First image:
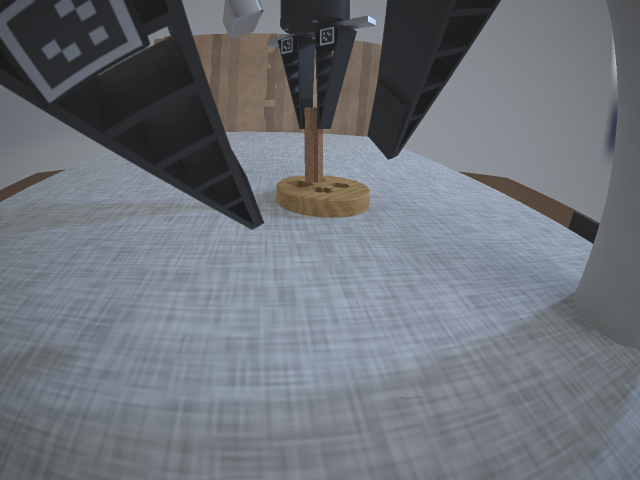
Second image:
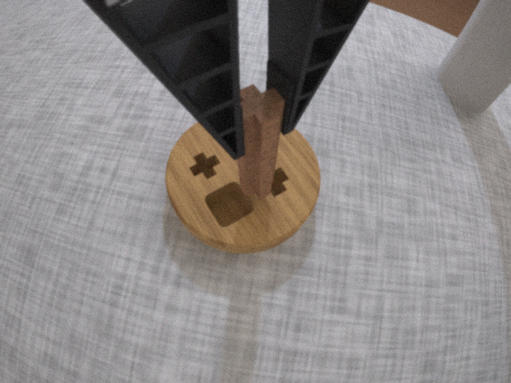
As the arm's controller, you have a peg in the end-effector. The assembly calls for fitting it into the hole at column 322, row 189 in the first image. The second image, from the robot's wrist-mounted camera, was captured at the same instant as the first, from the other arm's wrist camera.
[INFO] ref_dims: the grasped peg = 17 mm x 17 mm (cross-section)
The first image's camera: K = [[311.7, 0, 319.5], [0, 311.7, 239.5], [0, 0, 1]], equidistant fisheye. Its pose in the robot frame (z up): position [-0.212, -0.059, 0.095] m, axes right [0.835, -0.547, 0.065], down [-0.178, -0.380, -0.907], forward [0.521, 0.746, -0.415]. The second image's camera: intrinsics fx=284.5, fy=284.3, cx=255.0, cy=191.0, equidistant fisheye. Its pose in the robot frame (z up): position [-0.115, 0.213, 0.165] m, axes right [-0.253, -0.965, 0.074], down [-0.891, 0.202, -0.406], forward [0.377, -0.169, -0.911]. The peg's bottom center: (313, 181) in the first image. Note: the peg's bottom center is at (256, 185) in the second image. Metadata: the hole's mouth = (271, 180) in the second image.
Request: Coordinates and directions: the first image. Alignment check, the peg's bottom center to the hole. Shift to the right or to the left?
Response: right
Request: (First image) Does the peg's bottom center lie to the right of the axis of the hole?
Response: no
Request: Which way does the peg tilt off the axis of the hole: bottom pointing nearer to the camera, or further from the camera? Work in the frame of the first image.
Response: nearer
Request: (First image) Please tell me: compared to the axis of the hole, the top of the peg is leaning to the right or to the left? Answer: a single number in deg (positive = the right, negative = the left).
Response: -4
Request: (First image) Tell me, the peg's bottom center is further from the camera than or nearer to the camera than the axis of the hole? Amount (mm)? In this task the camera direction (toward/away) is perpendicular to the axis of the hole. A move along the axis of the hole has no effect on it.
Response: further, 6 mm
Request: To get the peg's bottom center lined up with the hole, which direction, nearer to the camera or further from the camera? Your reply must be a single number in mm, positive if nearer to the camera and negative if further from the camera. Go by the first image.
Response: 6
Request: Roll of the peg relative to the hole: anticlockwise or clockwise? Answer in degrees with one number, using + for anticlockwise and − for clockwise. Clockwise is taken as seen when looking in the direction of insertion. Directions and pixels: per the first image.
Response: -2
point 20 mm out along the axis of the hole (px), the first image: (324, 169)
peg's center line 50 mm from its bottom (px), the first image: (313, 129)
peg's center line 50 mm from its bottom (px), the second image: (257, 135)
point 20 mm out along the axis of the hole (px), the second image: (275, 163)
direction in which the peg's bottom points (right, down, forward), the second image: [0.00, 0.37, 0.93]
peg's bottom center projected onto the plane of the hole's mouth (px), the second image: (256, 189)
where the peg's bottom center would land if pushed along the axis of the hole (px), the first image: (313, 187)
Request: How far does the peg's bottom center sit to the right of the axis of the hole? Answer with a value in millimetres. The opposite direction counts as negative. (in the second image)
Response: -7
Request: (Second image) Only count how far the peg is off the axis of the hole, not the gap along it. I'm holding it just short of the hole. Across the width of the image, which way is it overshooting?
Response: To the left.
